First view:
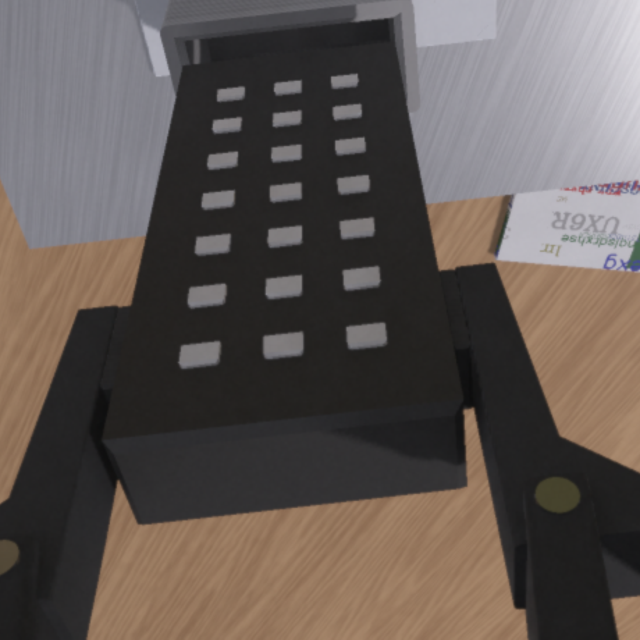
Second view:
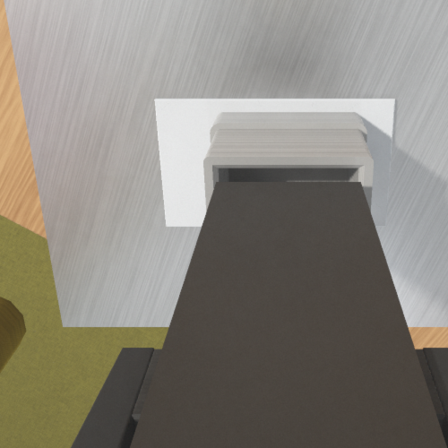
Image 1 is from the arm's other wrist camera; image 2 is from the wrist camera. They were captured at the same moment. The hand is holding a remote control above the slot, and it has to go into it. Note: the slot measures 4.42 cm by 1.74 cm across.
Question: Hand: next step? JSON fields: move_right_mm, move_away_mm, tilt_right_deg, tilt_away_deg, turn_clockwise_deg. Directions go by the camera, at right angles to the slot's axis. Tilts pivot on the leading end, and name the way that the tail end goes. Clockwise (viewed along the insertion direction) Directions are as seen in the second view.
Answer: {"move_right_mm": 0.0, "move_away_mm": 0.0, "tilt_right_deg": 0, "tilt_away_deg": 0, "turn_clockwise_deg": 0}

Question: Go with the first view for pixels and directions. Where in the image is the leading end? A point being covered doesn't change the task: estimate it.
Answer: [294, 87]

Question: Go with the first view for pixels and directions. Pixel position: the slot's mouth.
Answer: [295, 71]

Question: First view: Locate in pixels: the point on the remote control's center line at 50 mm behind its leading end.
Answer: [294, 224]

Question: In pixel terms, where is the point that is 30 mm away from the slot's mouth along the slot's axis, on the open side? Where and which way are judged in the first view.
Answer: [294, 141]

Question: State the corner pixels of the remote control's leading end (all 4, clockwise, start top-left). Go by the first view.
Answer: [190, 67], [388, 45], [394, 106], [205, 127]

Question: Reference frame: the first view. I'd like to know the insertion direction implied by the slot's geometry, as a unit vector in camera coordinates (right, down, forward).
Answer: [-0.07, -0.64, 0.76]

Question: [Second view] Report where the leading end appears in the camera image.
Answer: [288, 205]

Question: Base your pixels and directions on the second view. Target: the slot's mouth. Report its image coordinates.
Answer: [288, 195]

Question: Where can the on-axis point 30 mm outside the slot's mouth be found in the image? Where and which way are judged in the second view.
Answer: [288, 238]

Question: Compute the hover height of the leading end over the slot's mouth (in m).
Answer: 0.0077 m

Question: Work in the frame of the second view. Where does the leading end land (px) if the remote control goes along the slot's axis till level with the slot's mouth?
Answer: [288, 195]

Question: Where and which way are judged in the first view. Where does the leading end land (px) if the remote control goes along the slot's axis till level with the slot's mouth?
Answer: [295, 71]
